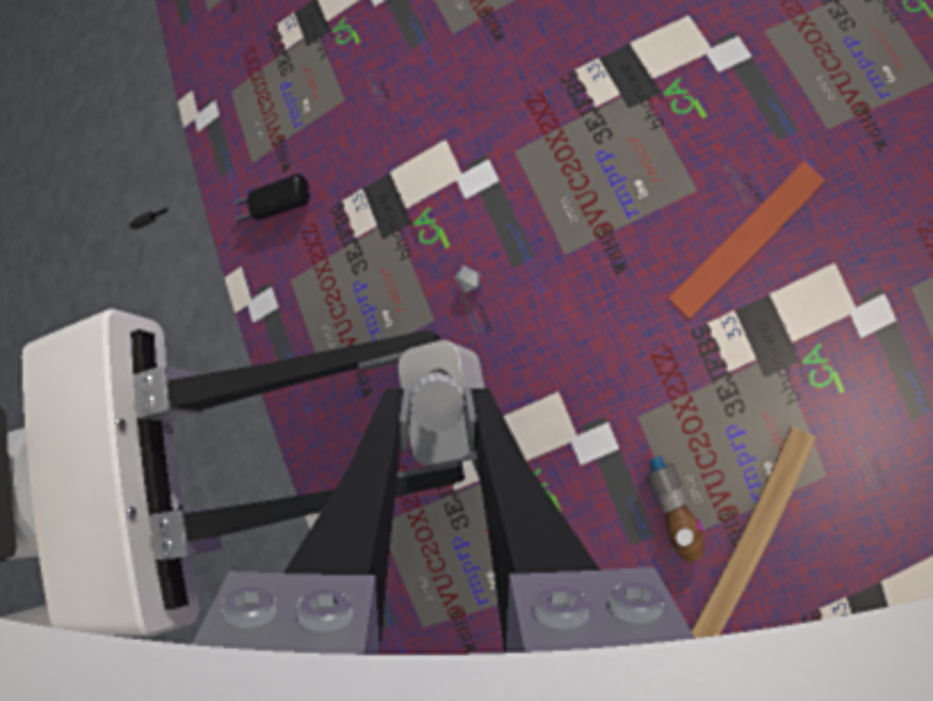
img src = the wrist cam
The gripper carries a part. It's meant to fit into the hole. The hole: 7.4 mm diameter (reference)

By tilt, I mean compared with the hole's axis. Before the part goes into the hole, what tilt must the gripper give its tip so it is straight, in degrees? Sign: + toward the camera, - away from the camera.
+26.8°
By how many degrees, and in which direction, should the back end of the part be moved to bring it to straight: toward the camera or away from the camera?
26.8°, away from the camera
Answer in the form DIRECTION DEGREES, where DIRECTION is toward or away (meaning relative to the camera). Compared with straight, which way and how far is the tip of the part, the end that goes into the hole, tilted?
away 26.8
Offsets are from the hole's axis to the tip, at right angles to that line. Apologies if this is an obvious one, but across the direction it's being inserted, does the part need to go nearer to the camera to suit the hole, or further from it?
further
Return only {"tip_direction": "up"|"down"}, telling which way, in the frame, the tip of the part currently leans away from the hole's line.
{"tip_direction": "up"}
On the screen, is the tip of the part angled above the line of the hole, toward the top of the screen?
Yes
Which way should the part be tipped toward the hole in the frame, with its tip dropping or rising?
dropping
